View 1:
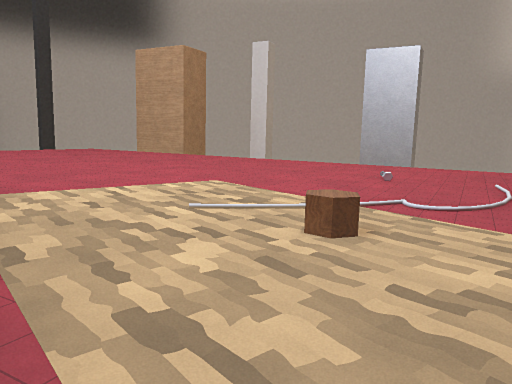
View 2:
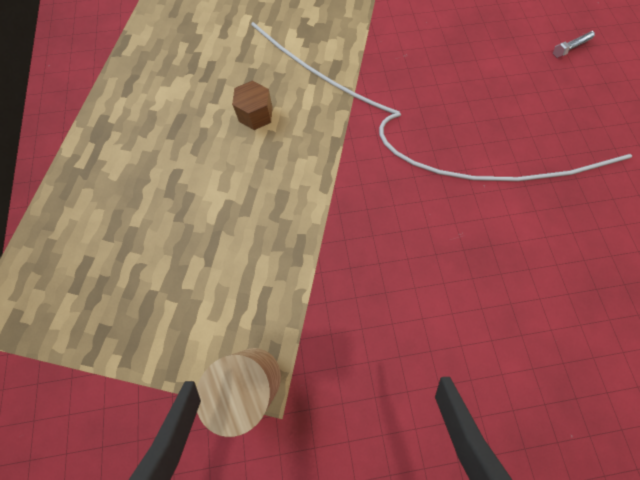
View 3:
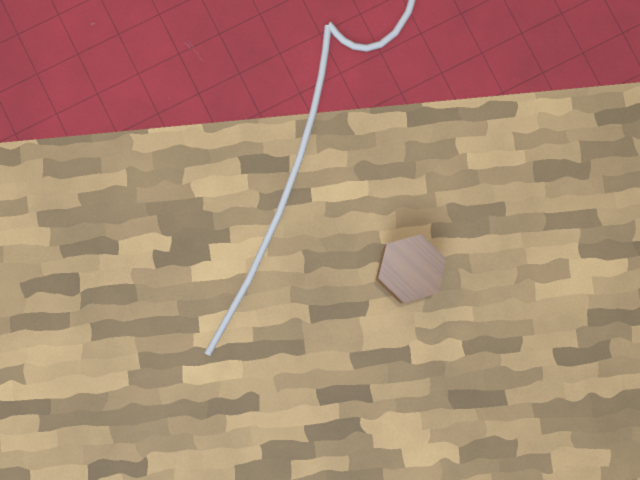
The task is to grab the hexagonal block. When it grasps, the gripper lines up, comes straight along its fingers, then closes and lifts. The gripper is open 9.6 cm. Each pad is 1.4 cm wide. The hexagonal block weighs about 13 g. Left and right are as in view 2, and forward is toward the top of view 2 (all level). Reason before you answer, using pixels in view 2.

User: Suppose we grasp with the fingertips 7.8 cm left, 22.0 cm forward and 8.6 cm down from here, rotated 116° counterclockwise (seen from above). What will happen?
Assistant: Open fingertips: (211, 60) and (252, 139)
Their height above the table: 3.4 cm
Way in: clear.
Between the pads: nothing. They close 0.6 cm short of it.
Answer: The fingers miss it, and close on air.
